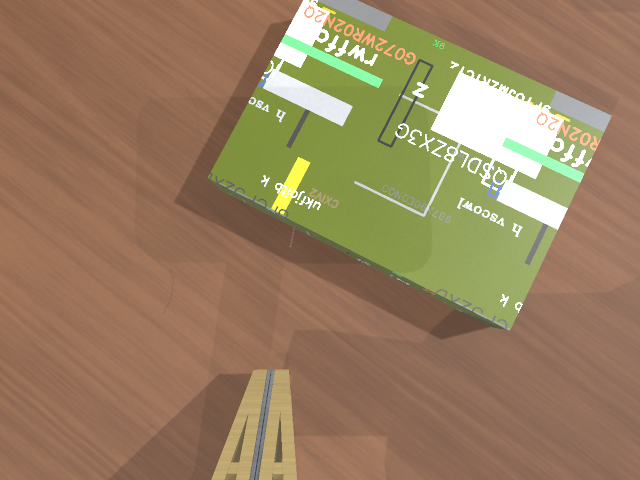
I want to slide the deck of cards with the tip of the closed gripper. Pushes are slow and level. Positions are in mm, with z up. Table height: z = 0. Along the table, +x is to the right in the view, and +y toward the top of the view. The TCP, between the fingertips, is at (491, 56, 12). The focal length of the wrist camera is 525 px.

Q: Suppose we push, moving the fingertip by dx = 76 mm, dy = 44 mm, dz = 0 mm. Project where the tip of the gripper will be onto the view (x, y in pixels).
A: (561, 215)

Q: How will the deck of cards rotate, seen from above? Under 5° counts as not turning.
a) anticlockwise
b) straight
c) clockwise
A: a

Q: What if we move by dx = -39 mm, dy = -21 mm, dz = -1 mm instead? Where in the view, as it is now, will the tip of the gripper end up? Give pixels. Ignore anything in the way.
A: (122, 466)

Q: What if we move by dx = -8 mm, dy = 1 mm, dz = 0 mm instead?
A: (241, 378)

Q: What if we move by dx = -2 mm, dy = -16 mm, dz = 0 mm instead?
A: (265, 448)
